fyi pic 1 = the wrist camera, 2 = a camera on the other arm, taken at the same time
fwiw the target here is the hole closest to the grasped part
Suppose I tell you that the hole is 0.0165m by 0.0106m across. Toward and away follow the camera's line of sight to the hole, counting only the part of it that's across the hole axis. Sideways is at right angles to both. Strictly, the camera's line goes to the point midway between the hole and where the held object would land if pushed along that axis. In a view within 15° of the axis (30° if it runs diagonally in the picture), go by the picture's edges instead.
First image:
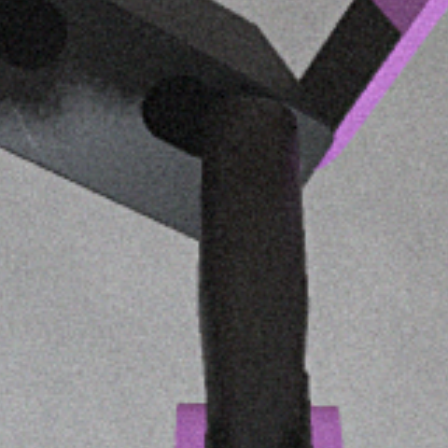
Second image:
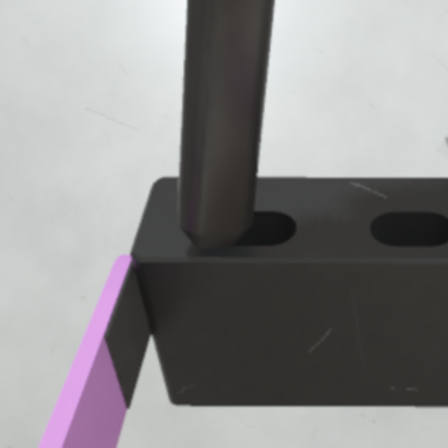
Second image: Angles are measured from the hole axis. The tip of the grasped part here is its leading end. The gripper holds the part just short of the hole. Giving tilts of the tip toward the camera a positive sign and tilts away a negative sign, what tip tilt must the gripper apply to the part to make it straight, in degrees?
-11°

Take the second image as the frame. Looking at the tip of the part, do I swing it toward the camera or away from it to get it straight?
Away

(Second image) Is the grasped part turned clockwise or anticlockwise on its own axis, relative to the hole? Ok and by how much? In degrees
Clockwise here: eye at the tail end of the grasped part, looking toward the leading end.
anticlockwise, 26°

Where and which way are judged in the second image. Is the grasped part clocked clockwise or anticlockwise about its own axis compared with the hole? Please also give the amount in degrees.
anticlockwise, 26°

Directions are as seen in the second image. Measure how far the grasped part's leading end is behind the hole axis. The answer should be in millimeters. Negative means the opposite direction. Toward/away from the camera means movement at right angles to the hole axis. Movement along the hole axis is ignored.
-3.7

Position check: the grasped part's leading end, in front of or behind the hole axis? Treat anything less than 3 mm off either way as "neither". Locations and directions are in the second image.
in front

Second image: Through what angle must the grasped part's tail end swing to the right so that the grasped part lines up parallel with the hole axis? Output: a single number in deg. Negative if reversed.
-11

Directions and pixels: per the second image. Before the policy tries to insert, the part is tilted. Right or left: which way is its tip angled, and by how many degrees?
Left, 11 degrees

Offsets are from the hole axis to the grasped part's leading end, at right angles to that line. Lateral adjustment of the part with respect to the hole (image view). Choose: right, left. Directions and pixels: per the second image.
Right
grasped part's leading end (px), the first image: (250, 111)
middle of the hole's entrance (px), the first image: (192, 117)
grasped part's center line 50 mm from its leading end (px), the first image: (253, 311)
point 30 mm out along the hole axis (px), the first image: (243, 206)
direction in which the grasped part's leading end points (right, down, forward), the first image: [0.00, -0.67, 0.74]
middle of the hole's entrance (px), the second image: (254, 228)
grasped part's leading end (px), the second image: (213, 240)
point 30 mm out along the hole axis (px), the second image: (238, 88)
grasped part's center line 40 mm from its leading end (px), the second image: (230, 22)
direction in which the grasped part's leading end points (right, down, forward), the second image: [-0.16, 0.84, 0.51]
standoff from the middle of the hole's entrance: 1.2 mm
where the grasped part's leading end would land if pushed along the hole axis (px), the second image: (214, 245)
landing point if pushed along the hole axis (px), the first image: (248, 108)

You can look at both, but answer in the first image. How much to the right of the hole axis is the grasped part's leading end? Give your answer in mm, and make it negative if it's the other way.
7.8

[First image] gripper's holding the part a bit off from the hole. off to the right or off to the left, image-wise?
to the right
